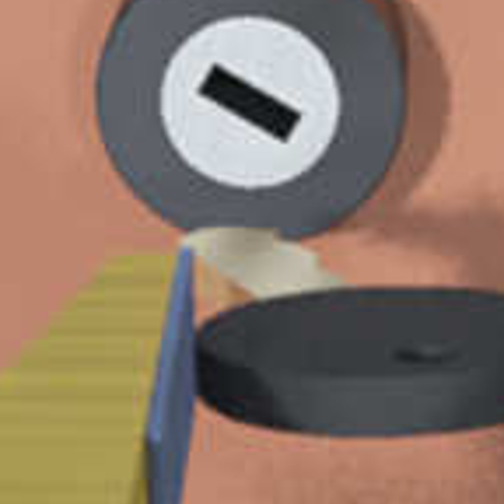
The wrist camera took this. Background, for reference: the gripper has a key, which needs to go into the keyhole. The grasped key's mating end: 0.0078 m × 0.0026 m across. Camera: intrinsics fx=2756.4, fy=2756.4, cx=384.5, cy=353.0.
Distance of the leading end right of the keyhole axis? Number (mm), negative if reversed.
0.0
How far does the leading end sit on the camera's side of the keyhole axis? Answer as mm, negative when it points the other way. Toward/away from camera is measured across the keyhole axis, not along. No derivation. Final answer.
-3.8
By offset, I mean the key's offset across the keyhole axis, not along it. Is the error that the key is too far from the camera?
Yes
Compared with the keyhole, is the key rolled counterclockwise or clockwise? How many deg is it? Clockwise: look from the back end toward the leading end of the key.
Counterclockwise, 31 degrees
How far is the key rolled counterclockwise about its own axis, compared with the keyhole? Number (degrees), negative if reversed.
31
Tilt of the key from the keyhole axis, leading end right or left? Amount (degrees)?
Left, 19 degrees
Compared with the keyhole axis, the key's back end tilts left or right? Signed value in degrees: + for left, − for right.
-19
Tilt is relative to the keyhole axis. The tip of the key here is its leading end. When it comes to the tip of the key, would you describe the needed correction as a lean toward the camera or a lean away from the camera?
Toward
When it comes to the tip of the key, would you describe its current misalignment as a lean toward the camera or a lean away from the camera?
Away
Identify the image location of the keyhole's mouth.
(250, 103)
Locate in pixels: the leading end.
(217, 245)
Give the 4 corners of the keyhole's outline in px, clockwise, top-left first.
(213, 61), (304, 113), (285, 144), (194, 92)
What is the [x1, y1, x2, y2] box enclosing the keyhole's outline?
[194, 61, 304, 144]
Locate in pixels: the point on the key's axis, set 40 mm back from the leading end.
(417, 378)
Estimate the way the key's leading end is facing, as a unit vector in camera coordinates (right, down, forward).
[-0.35, -0.23, 0.91]
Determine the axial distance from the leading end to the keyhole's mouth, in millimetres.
22.1 mm
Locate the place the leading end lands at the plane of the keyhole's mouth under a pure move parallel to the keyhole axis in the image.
(239, 147)
